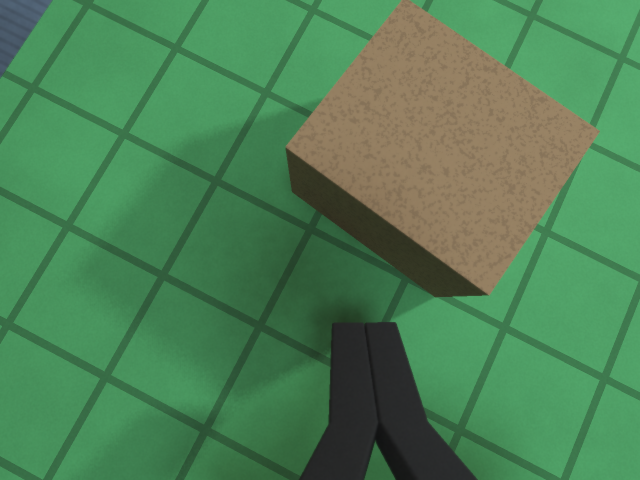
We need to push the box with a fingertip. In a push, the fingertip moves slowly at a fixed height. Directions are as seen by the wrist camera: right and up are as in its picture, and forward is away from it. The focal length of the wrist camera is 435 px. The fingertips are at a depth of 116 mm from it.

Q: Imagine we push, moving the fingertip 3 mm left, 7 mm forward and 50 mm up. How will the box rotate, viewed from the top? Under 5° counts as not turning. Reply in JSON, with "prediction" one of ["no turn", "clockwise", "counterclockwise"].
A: {"prediction": "clockwise"}

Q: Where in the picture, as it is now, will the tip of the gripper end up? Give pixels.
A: (351, 151)

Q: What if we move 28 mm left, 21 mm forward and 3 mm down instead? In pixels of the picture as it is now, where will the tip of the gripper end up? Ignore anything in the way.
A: (268, 328)
